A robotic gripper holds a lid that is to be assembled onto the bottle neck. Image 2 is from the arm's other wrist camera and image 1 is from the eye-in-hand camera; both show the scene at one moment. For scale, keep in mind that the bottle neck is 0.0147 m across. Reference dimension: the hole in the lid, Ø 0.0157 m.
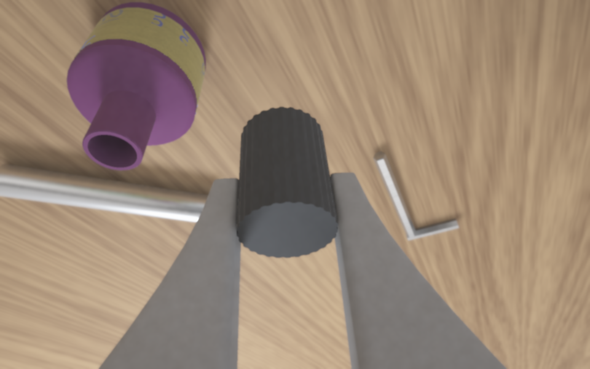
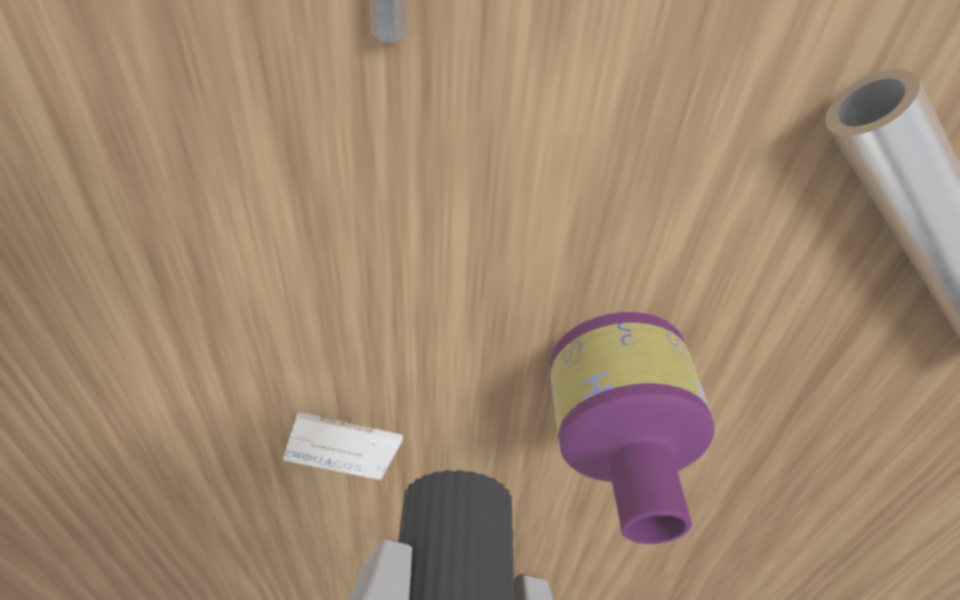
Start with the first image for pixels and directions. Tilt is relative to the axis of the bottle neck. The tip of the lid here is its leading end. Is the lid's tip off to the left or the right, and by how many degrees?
The left, 1.8°

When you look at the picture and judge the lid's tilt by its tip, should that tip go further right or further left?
The tip should go further right.

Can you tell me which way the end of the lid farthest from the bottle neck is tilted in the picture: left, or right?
Right

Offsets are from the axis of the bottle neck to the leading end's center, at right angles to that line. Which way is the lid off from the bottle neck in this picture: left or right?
right

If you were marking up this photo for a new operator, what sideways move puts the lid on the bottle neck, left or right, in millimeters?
Left, 40 mm

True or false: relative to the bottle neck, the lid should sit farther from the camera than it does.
True

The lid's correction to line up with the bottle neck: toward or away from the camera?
Away

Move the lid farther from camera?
Yes
